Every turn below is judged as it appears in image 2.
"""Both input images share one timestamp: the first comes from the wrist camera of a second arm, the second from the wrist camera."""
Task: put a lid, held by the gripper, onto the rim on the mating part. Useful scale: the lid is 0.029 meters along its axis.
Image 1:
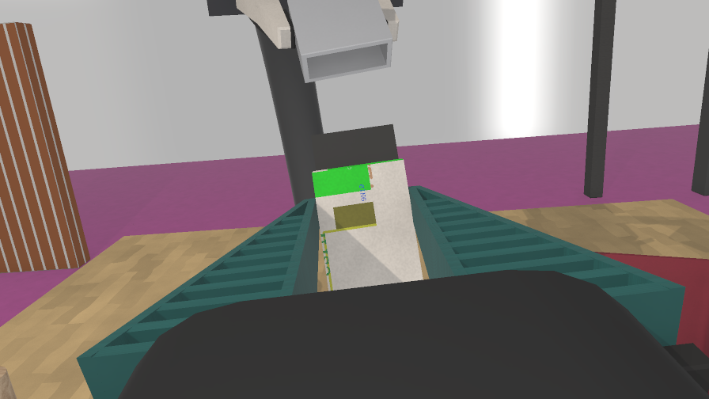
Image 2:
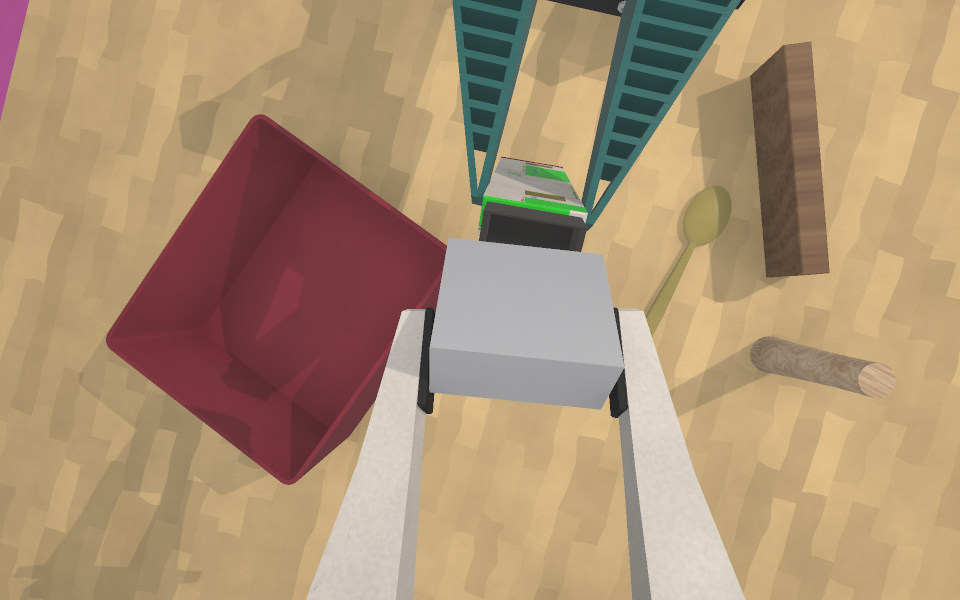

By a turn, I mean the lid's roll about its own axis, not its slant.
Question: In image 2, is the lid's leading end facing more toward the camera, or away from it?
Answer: Away

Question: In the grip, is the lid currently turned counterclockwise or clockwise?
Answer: Clockwise

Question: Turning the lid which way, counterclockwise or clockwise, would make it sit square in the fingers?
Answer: Counterclockwise
